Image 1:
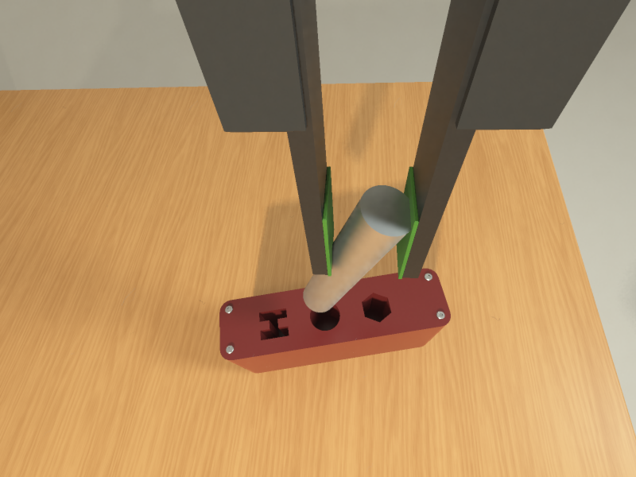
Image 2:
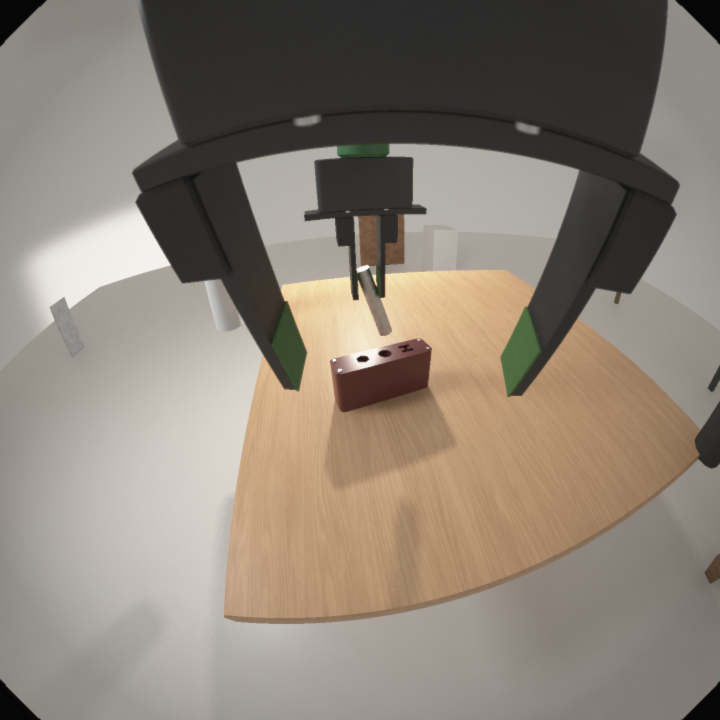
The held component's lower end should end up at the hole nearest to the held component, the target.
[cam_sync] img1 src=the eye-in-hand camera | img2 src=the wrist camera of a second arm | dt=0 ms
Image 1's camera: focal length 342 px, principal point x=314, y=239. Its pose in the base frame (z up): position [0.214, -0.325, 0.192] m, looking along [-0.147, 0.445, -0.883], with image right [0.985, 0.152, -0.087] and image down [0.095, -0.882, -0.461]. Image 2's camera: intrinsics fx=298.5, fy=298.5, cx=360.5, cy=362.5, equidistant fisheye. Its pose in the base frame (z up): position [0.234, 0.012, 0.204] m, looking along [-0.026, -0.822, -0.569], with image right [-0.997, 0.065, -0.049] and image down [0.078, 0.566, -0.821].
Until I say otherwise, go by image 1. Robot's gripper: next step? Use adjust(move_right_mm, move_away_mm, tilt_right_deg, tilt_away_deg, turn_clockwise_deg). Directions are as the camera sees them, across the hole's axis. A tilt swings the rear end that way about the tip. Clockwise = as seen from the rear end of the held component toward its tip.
adjust(0.5, -1.4, -16, 5, 0)
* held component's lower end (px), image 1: x=319, y=296
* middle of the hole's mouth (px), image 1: x=324, y=315
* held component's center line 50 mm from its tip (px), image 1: x=353, y=253
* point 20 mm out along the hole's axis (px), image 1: x=322, y=304
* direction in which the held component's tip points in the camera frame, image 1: [-0.21, 0.43, 0.88]
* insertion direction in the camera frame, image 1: [0.09, 0.46, 0.88]
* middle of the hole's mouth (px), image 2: x=384, y=353
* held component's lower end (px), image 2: x=385, y=332
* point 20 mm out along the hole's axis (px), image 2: x=384, y=338
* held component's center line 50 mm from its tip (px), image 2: x=371, y=293
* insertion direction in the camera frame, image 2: [0.05, 0.82, 0.57]
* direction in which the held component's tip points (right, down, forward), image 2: [0.34, 0.75, 0.56]
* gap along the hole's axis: 29.1 mm
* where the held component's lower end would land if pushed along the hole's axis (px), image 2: x=385, y=353
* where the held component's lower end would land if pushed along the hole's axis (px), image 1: x=323, y=313
